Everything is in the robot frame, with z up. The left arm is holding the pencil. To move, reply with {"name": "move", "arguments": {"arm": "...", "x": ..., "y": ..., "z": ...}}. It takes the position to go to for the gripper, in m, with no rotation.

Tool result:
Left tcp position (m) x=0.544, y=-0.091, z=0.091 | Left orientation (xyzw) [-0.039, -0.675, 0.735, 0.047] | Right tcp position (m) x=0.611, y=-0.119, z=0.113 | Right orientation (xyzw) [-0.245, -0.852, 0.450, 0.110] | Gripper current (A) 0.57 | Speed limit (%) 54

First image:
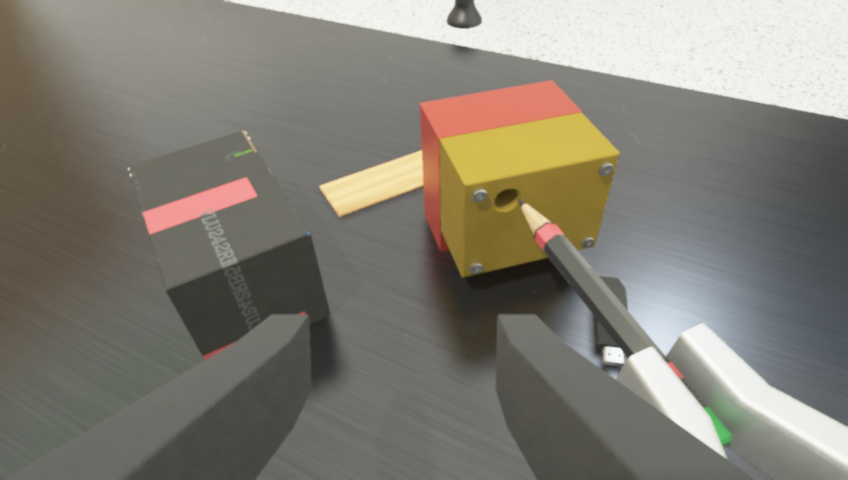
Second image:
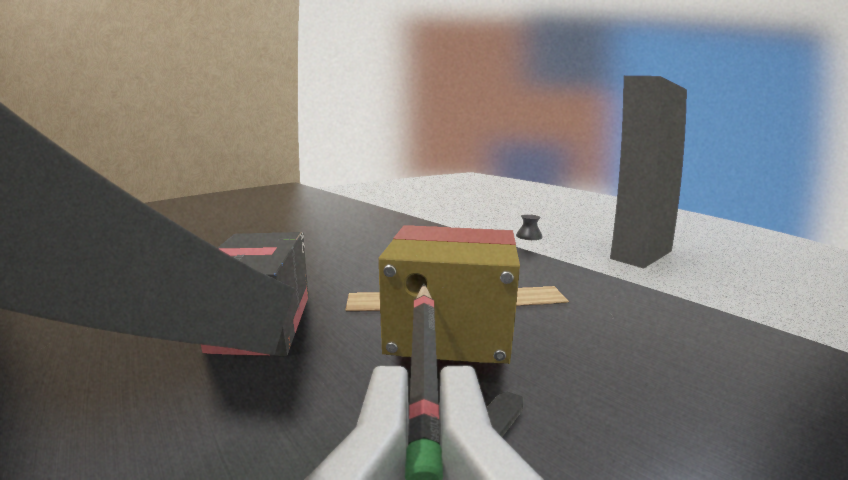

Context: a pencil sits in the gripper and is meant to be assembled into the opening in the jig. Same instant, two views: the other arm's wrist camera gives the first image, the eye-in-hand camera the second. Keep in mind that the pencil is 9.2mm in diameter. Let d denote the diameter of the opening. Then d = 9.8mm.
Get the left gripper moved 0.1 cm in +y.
{"name": "move", "arguments": {"arm": "left", "x": 0.544, "y": -0.090, "z": 0.091}}
